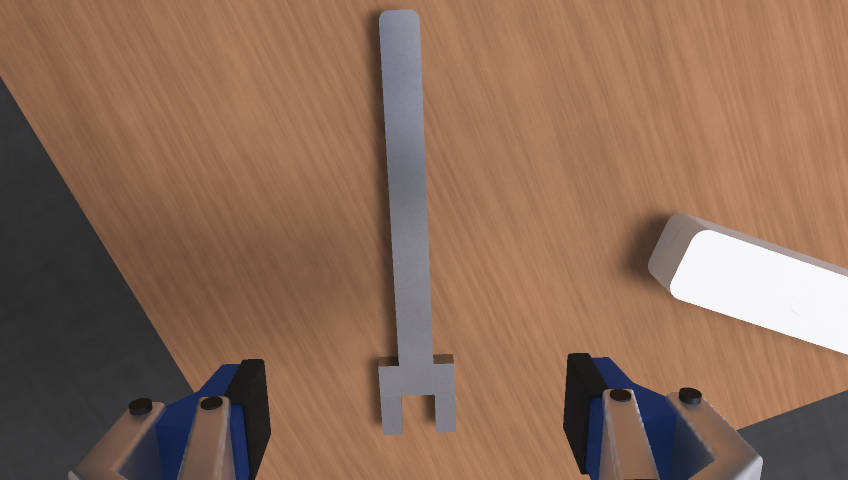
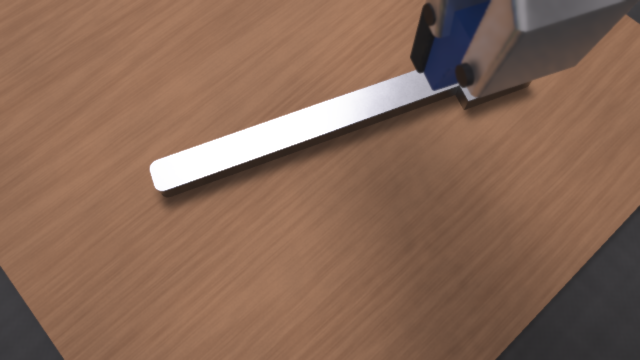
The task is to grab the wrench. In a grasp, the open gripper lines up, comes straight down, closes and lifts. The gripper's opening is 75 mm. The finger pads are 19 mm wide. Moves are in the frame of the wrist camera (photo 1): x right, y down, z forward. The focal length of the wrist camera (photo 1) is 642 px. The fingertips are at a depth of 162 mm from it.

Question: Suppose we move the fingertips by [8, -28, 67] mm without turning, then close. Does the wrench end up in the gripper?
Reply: No

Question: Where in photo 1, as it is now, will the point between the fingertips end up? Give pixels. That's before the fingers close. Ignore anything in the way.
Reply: [441, 269]

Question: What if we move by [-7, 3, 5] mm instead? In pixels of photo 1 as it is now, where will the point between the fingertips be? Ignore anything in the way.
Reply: [388, 400]

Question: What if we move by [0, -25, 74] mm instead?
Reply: [419, 279]

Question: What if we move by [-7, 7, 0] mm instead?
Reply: [389, 420]

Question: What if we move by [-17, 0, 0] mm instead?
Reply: [350, 394]
